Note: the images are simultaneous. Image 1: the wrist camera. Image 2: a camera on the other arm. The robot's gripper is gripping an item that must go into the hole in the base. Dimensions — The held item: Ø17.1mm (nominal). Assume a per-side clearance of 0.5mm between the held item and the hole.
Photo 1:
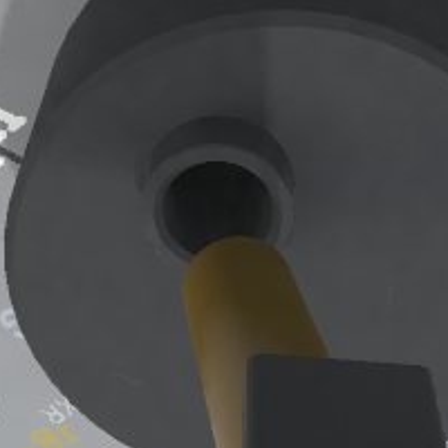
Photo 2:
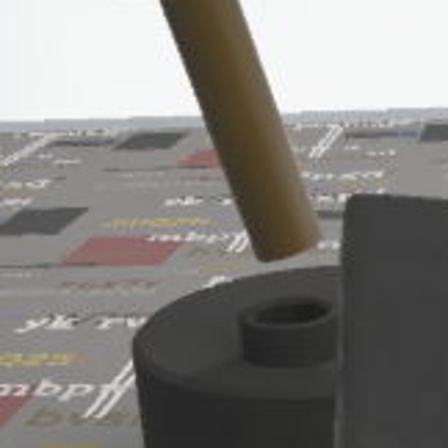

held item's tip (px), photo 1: (238, 289)
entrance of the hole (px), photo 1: (218, 216)
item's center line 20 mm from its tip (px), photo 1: (255, 342)
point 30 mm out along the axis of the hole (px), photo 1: (211, 324)
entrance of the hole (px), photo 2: (289, 310)
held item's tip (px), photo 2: (289, 246)
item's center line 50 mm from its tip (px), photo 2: (215, 44)
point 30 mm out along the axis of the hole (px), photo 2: (278, 187)
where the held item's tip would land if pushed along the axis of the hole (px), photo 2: (294, 303)
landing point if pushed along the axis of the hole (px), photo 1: (240, 241)

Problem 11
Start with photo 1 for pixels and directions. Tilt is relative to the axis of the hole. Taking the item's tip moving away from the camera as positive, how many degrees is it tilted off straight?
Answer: 12°

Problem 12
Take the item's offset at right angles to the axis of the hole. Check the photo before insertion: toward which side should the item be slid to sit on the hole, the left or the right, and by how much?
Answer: The left, 3.7 mm

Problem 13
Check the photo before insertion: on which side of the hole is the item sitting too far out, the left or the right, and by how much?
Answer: The right, 3.7 mm

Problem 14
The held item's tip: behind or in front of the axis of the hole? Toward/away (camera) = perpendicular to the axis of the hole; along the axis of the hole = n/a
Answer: behind

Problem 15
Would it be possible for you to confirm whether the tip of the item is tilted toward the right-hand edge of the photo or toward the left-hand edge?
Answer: It is tilted toward the left-hand edge.

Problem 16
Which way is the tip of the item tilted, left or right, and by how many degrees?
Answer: Left, 8 degrees
